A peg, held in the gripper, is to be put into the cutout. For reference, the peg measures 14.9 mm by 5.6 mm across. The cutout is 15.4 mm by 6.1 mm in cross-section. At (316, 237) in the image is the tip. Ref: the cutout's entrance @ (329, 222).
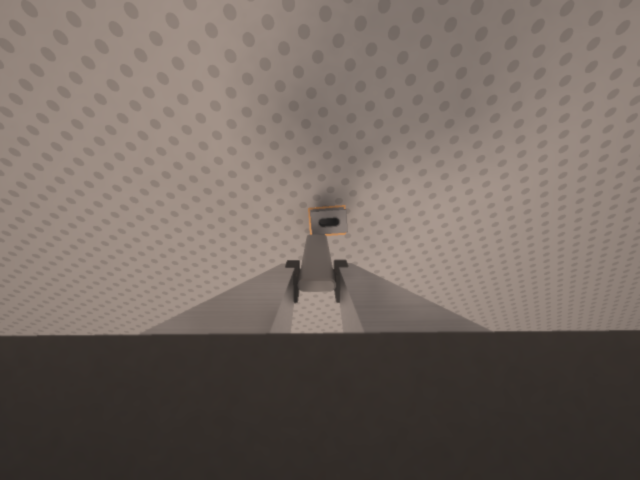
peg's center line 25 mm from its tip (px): (316, 245)
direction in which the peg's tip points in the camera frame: [-0.01, -0.21, 0.98]
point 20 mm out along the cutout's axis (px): (330, 223)
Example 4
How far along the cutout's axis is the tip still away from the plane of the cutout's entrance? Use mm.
Hard to tell from nearly end-on: roughly 0 to 19 mm. A side view would help.
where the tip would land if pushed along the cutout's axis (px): (316, 237)
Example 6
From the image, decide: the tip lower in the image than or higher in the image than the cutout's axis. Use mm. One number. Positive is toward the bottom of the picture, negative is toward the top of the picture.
+11
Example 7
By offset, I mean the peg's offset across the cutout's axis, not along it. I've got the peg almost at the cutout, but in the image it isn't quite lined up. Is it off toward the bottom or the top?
bottom
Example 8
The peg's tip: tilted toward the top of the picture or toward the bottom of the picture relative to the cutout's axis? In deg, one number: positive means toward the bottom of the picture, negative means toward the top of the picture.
-5.6
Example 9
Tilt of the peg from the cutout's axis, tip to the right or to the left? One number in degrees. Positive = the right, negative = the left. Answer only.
-0.9
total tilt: 5.7°
